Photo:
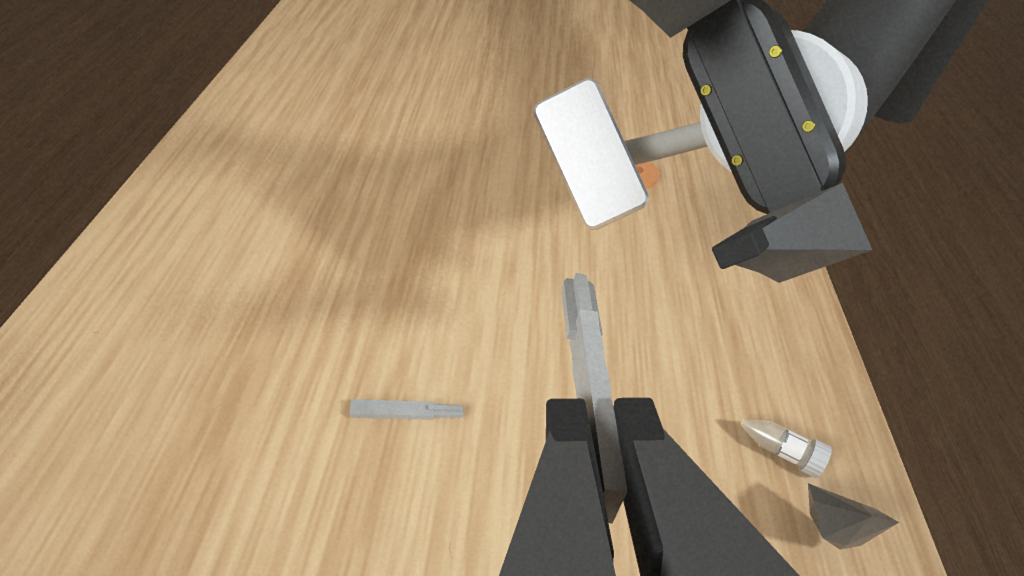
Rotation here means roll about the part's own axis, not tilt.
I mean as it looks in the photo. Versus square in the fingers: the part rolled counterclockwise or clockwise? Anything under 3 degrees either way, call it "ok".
Clockwise
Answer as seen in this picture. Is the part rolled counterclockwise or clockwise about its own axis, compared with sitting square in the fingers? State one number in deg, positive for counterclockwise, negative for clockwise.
-10.5
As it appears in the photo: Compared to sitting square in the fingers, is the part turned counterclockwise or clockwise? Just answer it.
Clockwise
